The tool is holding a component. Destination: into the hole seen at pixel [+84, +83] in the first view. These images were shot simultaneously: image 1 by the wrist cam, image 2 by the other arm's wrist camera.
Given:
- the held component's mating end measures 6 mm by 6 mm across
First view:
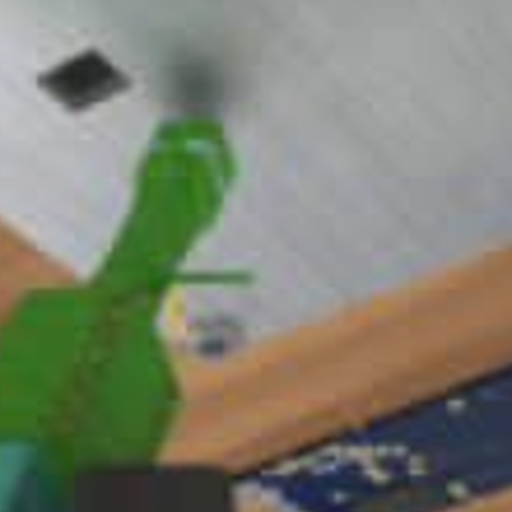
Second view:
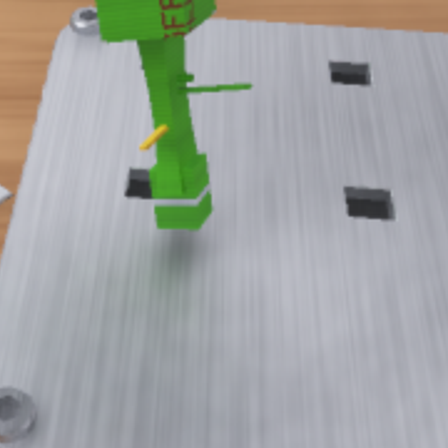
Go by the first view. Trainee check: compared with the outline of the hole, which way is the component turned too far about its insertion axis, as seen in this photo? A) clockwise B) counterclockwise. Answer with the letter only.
A

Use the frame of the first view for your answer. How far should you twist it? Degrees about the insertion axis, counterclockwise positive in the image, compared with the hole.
+15

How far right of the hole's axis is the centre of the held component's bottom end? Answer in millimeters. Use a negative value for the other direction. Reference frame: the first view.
10.1

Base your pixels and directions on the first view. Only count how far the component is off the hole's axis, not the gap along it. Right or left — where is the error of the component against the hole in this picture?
Right

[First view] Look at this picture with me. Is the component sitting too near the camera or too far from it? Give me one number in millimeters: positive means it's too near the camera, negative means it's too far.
-6.4 mm

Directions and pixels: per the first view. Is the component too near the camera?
No

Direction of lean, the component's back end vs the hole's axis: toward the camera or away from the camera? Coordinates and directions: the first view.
Toward

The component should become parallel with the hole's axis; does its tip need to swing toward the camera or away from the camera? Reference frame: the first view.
Toward
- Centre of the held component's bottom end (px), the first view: (199,143)
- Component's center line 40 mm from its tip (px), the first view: (46,466)
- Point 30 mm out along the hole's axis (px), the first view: (101,363)
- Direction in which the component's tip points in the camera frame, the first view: [0.38, -0.69, 0.62]
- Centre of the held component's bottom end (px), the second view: (185,220)
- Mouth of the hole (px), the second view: (149,183)
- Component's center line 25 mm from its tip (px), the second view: (161,38)
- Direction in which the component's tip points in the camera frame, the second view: [0.19, 0.89, 0.41]
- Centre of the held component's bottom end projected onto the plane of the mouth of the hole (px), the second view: (182,237)
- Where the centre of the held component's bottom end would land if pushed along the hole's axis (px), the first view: (197,117)

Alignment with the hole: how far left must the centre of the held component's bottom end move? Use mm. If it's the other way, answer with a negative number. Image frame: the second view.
5.6

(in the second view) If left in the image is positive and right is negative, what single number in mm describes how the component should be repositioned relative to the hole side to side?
+5.6 mm

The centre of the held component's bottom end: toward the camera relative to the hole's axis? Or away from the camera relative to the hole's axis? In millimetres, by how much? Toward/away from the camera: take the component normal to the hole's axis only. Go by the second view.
Toward, 10.5 mm
